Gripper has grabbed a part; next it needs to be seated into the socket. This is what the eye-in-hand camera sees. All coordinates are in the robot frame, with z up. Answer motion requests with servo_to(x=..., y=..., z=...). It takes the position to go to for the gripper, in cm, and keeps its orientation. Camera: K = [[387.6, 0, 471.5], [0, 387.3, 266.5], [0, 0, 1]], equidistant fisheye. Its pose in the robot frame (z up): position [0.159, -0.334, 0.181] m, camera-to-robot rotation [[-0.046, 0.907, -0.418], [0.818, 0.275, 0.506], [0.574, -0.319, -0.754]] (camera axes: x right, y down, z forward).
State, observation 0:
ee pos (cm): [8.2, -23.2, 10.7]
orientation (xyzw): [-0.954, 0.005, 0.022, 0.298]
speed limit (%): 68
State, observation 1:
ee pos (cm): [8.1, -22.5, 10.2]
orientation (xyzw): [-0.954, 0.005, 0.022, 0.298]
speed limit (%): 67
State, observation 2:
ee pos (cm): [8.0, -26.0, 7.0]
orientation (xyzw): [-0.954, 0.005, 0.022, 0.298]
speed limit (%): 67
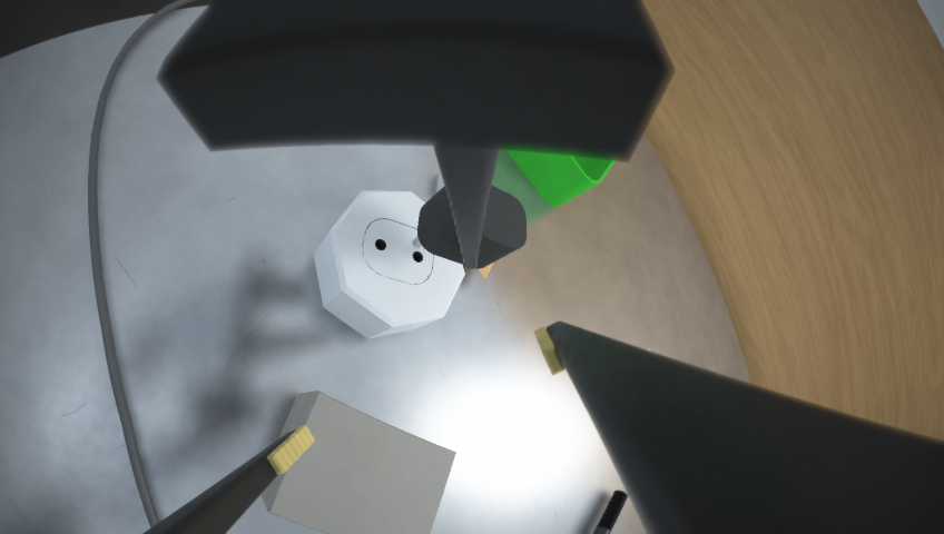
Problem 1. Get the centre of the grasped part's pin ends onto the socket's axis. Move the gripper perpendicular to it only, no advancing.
servo_to(x=8.0, y=-27.2, z=7.0)
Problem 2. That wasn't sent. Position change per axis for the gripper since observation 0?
[-0.2, -2.8, -3.7]
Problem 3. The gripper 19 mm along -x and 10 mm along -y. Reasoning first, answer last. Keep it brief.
Now at [8.0, -26.0, 7.0]
Move by [-1.9, -1.0, 0.0]
x: 8.0 - 1.9 = 6.1
y: -26.0 - 1.0 = -27.0
z: 7.0 + 0.0 = 7.0
Final answer: servo_to(x=6.1, y=-27.0, z=7.0)
